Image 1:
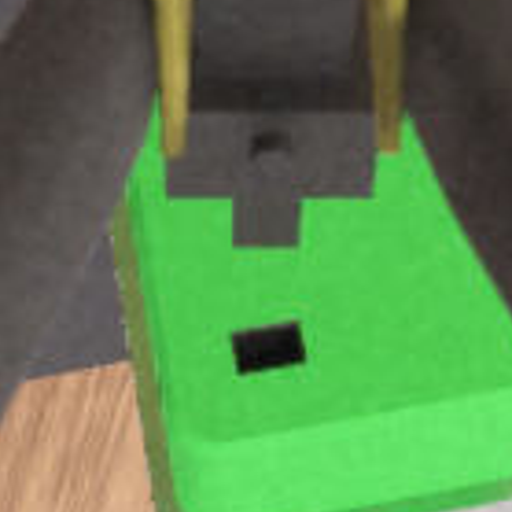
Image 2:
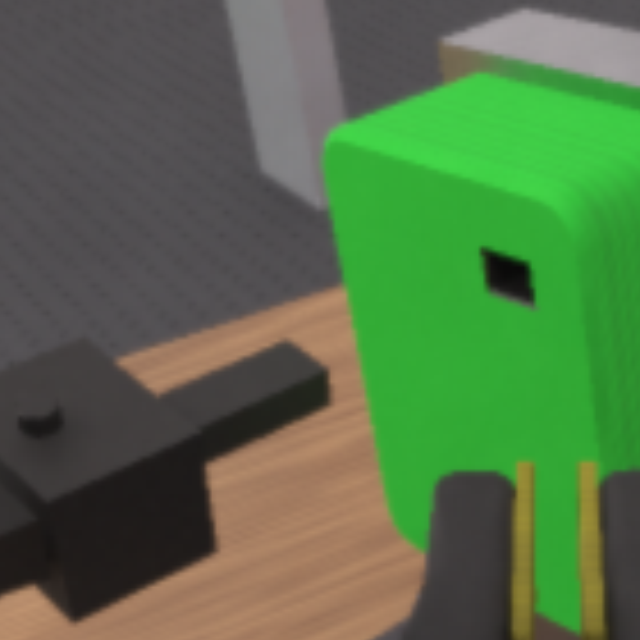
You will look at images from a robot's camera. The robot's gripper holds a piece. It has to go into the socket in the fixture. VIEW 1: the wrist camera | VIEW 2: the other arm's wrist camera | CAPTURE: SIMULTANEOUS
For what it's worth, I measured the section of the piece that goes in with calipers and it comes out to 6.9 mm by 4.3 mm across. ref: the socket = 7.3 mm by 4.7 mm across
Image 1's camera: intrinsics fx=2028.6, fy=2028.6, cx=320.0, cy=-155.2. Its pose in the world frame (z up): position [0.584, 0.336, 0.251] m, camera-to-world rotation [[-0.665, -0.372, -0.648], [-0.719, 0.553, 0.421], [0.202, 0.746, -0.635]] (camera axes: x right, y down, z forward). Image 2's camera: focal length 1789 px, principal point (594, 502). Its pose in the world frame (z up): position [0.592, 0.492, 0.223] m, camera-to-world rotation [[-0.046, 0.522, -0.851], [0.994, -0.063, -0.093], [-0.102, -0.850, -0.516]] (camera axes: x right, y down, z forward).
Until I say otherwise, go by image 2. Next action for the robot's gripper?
Roll the piece 10° counterclockwise, as seen from its back end. Then slide it straight in.
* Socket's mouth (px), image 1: (268, 347)
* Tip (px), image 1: (265, 231)
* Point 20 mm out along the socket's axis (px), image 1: (266, 259)
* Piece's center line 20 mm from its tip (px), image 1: (269, 124)
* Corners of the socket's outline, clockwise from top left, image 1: (232, 334), (296, 322), (304, 360), (240, 372)
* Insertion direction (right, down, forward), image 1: [-0.01, 0.65, 0.76]
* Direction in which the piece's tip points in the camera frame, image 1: [-0.04, 0.65, 0.76]
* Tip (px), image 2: (310, 371)
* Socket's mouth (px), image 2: (508, 277)
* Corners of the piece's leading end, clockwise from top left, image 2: (288, 337), (329, 368), (333, 405), (291, 374)
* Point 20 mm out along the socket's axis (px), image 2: (357, 349)
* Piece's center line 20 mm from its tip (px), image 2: (129, 453)
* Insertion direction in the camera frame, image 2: [0.72, -0.42, 0.56]
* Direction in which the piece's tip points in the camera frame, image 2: [0.74, -0.41, 0.54]
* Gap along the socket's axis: 25.9 mm
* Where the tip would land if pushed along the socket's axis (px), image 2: (508, 277)
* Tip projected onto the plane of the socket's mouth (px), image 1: (267, 348)
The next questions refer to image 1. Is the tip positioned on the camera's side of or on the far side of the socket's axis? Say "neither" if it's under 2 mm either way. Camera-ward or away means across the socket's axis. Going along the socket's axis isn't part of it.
neither
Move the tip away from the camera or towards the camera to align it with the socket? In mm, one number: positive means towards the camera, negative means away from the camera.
-0.1
